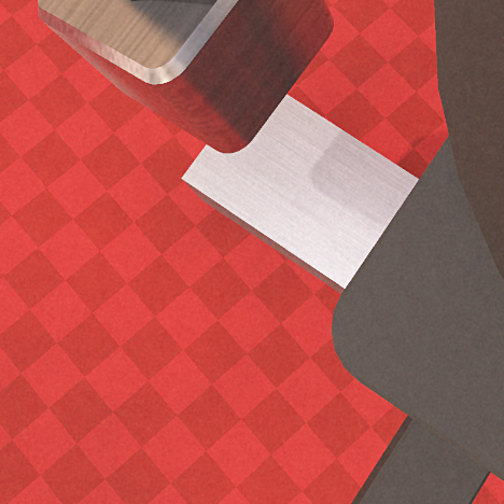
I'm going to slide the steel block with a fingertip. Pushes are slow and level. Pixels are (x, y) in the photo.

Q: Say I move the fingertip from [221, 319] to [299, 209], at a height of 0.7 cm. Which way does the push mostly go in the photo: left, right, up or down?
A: up

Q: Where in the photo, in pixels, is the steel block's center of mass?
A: [307, 193]

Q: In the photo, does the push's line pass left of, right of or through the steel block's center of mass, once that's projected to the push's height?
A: Through it

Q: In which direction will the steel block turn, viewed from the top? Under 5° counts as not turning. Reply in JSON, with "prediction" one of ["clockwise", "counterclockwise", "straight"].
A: {"prediction": "straight"}
